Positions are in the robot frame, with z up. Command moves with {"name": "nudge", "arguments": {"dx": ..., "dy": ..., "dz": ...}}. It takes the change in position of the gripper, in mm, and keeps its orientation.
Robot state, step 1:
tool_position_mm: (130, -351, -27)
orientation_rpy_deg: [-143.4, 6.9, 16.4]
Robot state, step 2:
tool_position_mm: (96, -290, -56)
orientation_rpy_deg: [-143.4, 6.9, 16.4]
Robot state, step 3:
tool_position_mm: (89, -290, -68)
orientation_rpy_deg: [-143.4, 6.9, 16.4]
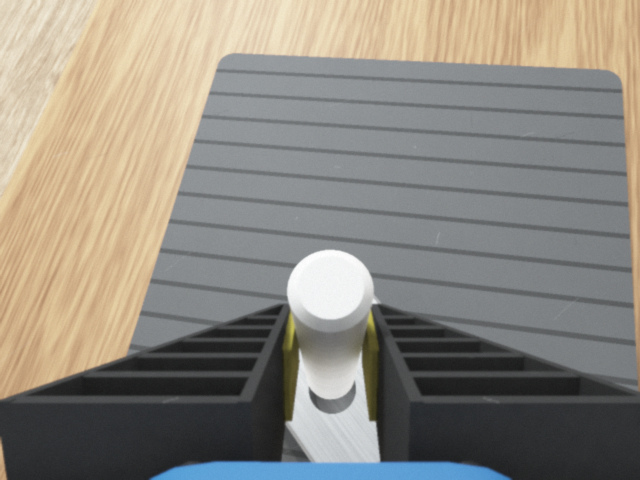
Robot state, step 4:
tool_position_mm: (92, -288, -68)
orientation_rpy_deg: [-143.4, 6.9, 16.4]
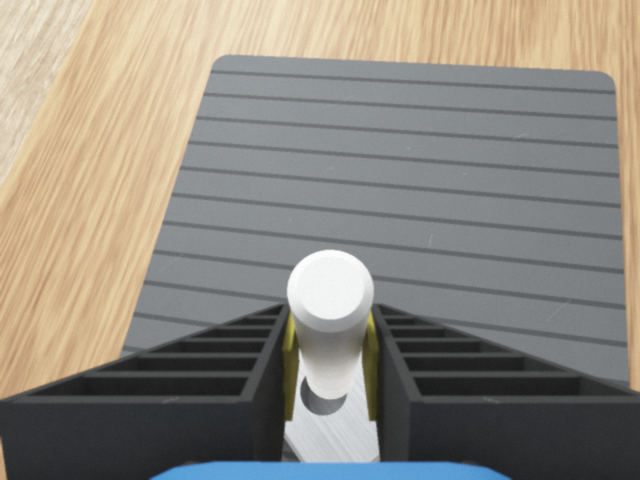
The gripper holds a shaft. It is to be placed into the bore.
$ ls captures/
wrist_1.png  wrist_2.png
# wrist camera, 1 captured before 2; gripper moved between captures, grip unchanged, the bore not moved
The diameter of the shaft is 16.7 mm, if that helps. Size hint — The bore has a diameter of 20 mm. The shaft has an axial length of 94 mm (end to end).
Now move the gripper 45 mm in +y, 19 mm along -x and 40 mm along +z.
{"name": "nudge", "arguments": {"dx": -19, "dy": 45, "dz": 40}}
